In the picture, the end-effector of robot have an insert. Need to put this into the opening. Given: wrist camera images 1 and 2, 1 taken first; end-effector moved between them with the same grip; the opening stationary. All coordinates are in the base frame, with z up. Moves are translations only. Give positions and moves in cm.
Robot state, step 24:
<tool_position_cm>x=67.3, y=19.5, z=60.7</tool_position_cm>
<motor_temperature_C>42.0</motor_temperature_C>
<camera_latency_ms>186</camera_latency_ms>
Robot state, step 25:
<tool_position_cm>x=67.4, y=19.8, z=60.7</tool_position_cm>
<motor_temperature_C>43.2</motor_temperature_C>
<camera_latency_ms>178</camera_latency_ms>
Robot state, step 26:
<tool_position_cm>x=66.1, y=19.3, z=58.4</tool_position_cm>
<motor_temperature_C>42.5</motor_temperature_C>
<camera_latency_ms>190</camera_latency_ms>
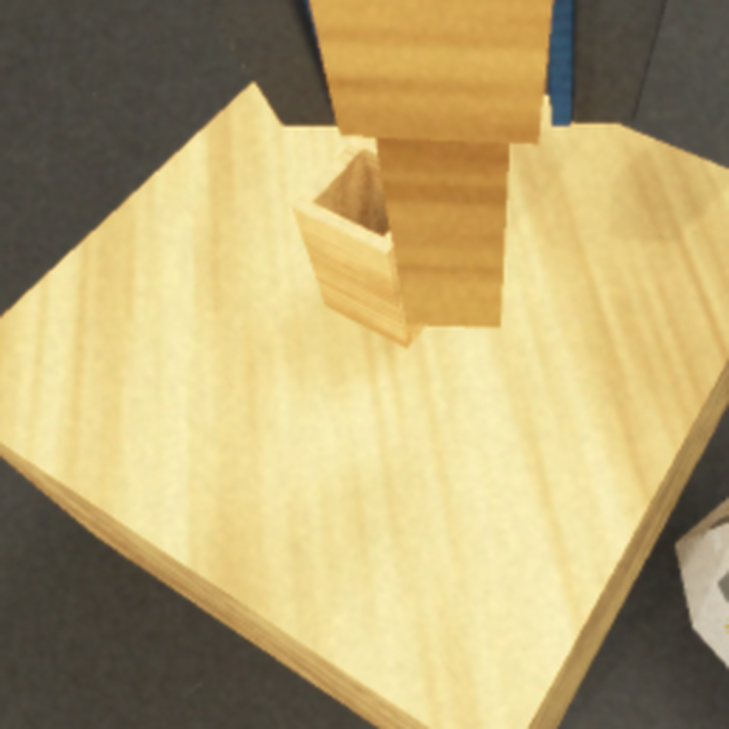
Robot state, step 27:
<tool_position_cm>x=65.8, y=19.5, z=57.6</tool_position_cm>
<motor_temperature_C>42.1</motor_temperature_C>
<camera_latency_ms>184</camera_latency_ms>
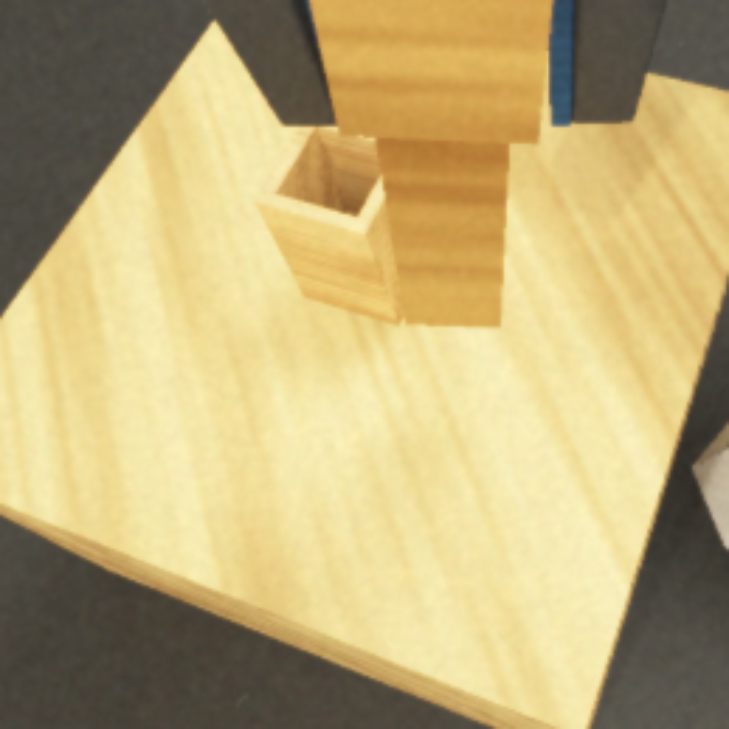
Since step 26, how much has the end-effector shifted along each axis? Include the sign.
x=-0.3, y=0.2, z=-0.8
